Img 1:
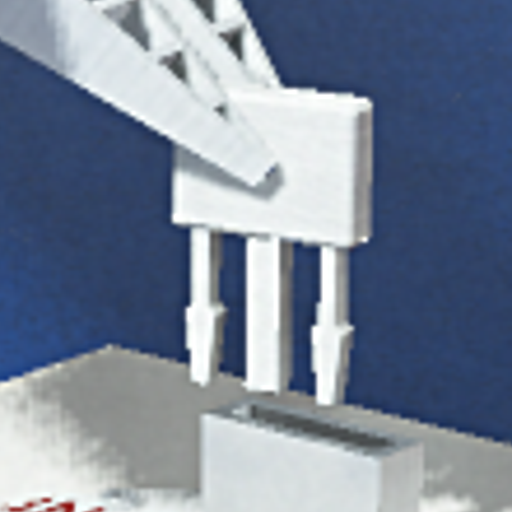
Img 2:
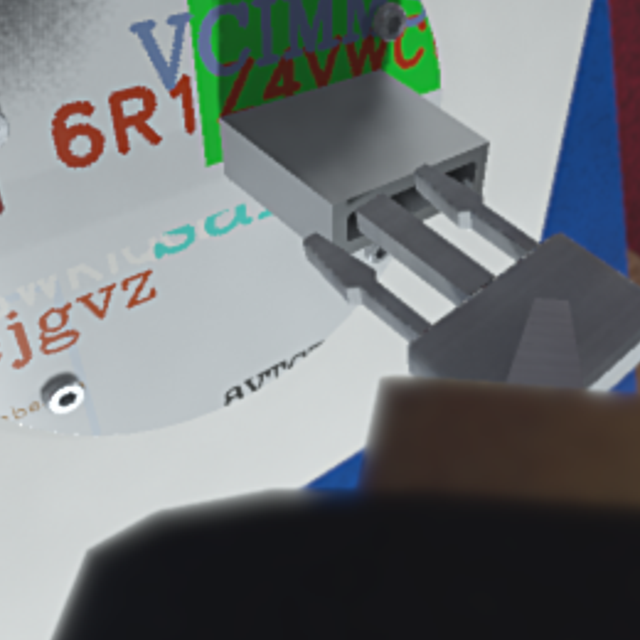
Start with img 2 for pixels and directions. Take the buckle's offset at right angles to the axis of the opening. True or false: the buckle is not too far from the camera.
True
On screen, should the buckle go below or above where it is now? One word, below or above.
above
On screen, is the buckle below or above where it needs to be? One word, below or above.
below
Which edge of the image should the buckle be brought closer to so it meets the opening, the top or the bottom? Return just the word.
top
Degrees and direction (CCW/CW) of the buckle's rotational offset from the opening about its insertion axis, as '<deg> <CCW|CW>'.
11 CCW
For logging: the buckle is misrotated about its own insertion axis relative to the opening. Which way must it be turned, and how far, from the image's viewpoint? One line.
clockwise 11 degrees
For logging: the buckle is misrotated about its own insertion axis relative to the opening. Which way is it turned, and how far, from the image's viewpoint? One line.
counterclockwise 11 degrees
